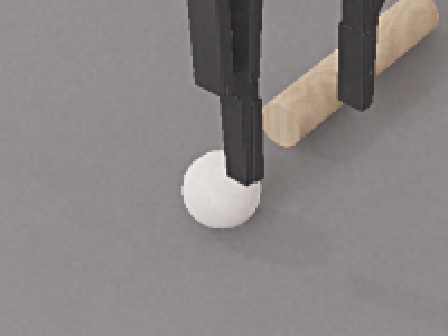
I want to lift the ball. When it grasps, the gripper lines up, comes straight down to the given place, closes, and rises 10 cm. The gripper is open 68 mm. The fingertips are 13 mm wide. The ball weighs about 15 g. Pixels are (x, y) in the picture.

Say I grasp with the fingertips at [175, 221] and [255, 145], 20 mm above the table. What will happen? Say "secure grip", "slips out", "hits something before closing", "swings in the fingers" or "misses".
secure grip
